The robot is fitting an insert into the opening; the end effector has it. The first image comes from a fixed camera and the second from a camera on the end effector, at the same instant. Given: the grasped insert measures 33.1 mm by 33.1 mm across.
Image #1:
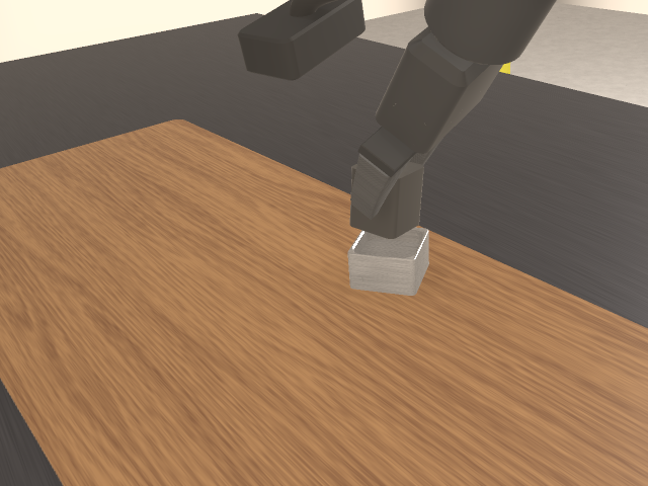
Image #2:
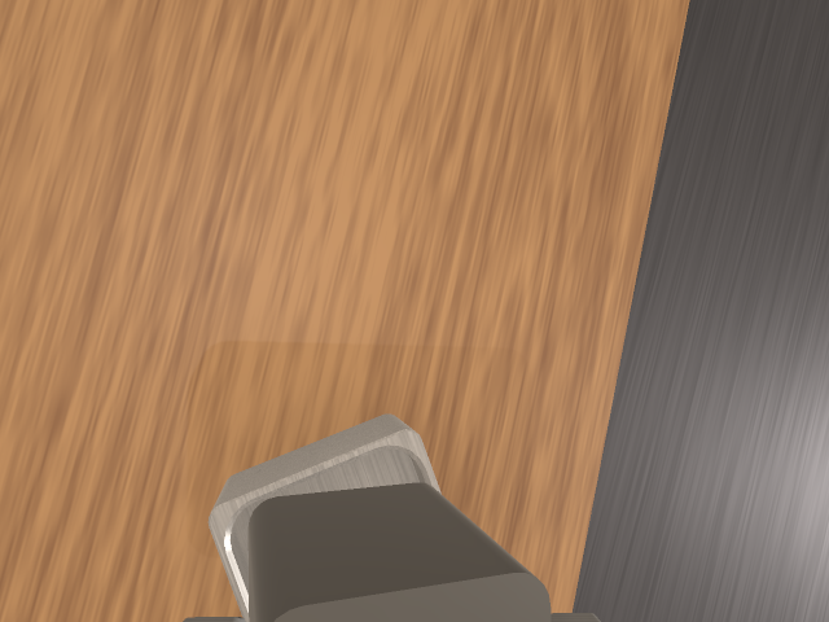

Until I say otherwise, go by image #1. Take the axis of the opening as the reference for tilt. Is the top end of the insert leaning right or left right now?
Right

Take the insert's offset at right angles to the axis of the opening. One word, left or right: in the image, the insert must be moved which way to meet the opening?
right

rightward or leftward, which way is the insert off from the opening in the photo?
leftward

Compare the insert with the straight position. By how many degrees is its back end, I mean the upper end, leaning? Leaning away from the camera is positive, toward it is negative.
+3°

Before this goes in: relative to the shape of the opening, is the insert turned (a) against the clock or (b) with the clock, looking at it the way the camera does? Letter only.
b
